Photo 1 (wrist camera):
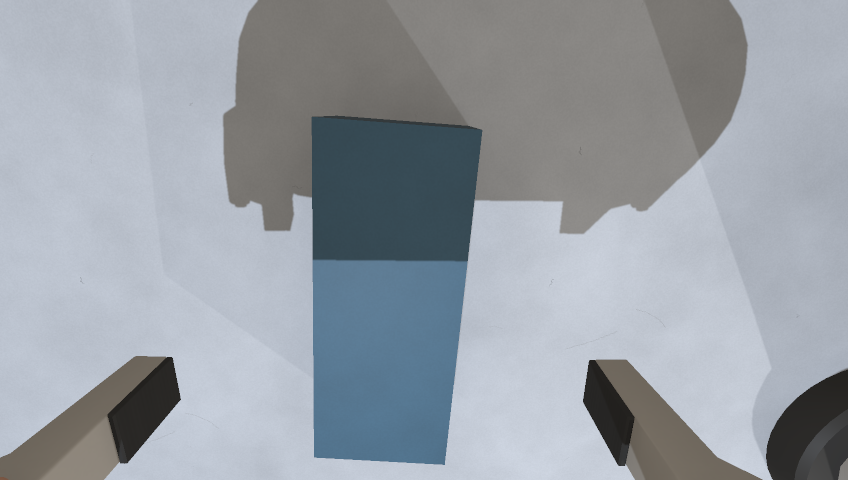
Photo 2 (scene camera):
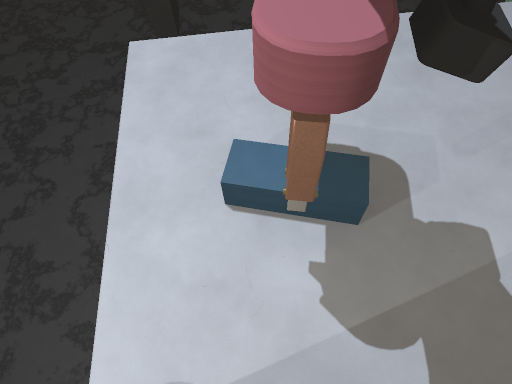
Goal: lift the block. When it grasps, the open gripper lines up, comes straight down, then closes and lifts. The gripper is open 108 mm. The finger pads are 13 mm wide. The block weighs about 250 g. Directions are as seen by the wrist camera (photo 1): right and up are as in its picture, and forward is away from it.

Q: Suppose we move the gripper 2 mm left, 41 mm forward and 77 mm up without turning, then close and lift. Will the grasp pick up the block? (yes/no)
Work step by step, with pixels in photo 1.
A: Open fingertips: [239, 128] and [535, 131]
Their height above the table: 16 mm
Way in: clear.
The fingers overlap it by 24 mm from their tips.
Width at the pads: 52 mm
Once gripped, the pads press on it head-on.
Weight: about 250 g
Center of mass: [391, 291], 64 mm horizontally from the middle of where it's gripped
The pads can hold that.
Answer: yes
